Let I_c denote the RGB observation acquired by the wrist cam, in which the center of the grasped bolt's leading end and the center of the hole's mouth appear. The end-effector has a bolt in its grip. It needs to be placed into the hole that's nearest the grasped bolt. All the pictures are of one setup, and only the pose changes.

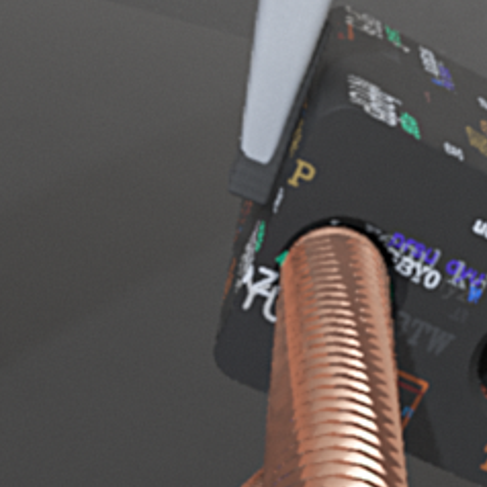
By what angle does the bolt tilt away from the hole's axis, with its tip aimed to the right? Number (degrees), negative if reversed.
0

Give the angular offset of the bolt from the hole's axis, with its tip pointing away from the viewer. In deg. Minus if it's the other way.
0

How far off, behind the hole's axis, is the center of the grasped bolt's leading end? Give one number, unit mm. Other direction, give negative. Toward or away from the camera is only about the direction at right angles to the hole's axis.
-1.3

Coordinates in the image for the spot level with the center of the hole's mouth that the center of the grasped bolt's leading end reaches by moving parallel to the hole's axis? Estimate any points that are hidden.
(333, 276)

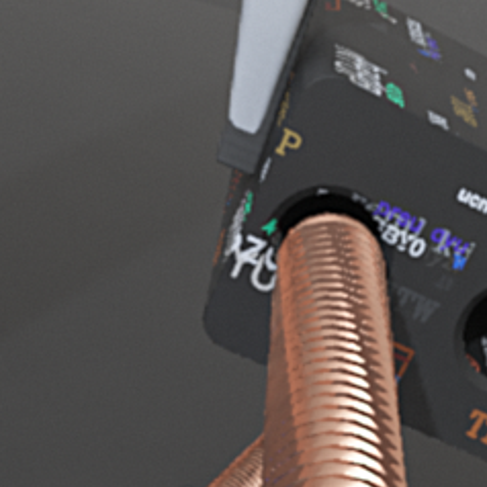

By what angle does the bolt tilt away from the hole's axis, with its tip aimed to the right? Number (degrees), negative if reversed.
0

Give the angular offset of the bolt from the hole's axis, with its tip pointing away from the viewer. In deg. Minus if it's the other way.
-1

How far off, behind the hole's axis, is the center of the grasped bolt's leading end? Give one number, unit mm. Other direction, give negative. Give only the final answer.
-0.4

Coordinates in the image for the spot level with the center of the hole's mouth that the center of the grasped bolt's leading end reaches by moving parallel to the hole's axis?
(330, 249)

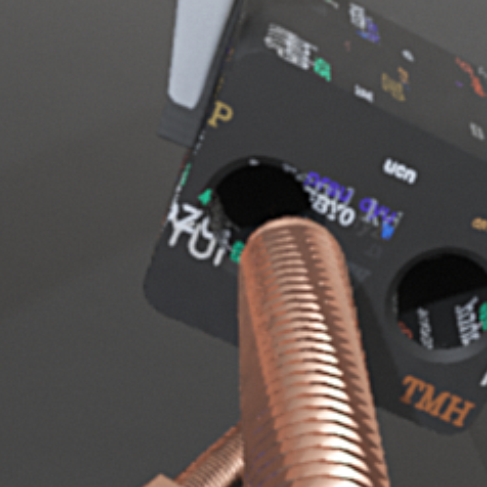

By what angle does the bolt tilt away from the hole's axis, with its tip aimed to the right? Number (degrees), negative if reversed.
-4

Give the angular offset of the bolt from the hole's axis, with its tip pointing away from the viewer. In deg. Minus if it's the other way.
0

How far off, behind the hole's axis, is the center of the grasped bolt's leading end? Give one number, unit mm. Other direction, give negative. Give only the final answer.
0.5

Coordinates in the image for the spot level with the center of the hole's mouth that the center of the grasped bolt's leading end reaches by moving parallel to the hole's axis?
(294, 227)

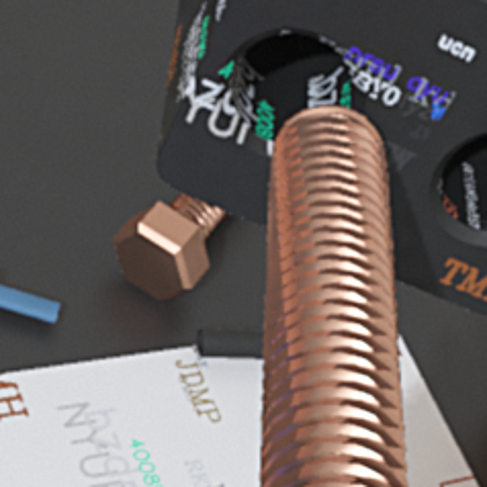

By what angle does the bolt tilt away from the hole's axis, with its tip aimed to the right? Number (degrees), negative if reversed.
-1

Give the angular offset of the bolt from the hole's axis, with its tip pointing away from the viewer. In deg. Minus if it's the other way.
5

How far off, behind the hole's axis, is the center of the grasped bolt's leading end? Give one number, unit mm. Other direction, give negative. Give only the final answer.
7.1

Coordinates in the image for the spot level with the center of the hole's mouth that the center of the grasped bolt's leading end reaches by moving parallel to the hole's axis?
(328, 136)
